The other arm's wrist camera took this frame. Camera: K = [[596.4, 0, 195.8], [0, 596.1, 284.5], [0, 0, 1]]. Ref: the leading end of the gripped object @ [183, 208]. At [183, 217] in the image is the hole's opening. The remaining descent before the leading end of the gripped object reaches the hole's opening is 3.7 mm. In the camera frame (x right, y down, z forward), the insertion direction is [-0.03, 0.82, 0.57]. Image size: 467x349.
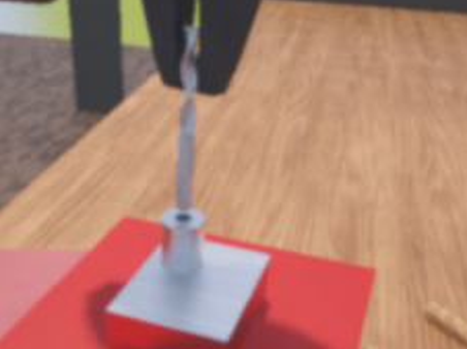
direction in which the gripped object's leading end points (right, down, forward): [-0.06, 0.88, 0.47]
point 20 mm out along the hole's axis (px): [184, 170]
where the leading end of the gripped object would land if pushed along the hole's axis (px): [183, 217]
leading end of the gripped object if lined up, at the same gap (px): [183, 209]

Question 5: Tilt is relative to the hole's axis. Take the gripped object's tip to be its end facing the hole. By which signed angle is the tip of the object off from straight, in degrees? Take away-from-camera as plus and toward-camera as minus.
-7°

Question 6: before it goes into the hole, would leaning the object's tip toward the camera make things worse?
yes

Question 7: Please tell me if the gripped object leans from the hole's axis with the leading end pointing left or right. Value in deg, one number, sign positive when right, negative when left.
-1
